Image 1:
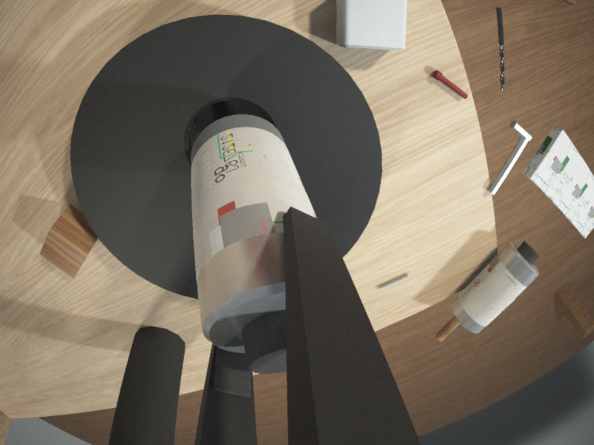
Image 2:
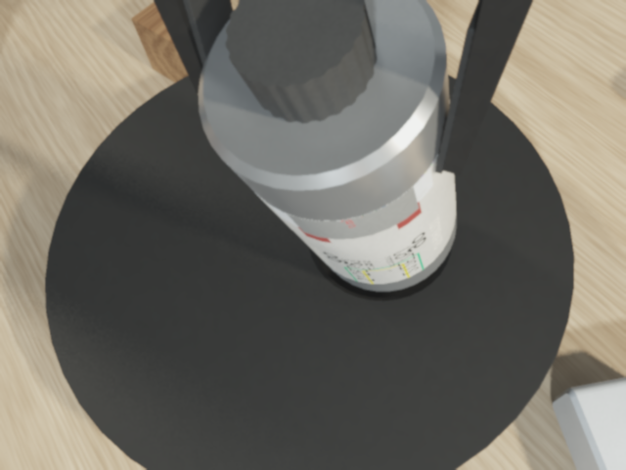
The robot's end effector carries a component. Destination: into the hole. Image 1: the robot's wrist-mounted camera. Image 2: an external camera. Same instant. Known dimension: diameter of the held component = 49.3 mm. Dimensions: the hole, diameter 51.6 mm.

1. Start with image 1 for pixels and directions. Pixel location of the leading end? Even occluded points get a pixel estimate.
(238, 154)

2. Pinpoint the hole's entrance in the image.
(231, 144)

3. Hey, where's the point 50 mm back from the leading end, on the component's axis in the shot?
(253, 223)

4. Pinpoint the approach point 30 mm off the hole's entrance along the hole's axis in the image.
(225, 166)

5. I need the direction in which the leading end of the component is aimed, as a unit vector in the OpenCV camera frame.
[-0.26, -0.72, 0.64]

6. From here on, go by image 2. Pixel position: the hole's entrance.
(379, 234)

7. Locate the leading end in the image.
(384, 224)

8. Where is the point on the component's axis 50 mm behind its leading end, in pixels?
(358, 166)

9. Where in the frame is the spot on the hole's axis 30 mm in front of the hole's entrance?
(382, 189)

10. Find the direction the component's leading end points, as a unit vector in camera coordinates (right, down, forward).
[0.27, 0.29, 0.92]

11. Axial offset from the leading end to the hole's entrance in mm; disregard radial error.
16 mm

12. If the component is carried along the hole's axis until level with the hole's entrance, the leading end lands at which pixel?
(382, 245)

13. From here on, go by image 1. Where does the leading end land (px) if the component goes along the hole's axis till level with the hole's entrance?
(240, 143)

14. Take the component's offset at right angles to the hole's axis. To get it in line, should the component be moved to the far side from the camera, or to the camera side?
To the far side from the camera, 2 mm.

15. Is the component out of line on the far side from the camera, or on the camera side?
On the camera side, 2 mm.

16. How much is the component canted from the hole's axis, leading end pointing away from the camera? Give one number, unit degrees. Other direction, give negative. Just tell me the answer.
-10

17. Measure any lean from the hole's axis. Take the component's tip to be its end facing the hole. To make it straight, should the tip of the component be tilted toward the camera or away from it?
The tip should be tilted 10° away from the camera.

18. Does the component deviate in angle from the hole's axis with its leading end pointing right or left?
left
